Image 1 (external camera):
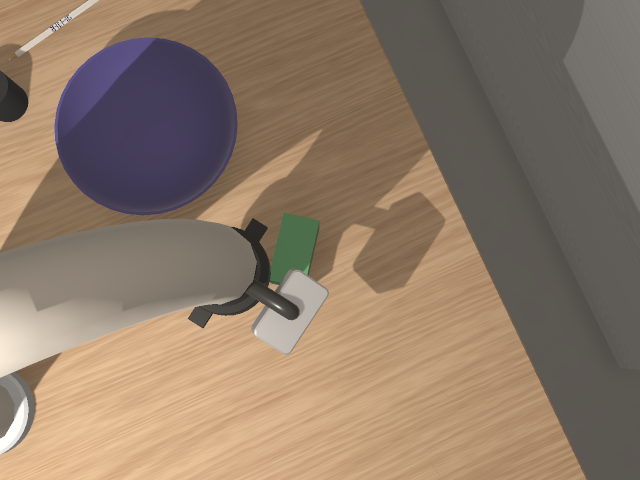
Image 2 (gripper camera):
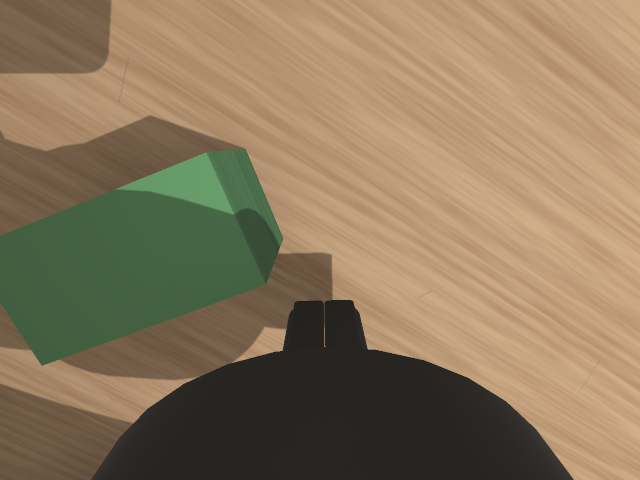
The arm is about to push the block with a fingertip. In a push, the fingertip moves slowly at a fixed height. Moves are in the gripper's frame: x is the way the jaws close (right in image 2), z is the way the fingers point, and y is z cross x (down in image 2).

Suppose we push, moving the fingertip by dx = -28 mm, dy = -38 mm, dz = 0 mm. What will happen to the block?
It slides, and turns counterclockwise by about 30° (seen from above).

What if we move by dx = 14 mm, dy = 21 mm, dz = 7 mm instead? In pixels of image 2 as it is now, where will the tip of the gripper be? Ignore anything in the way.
(361, 364)
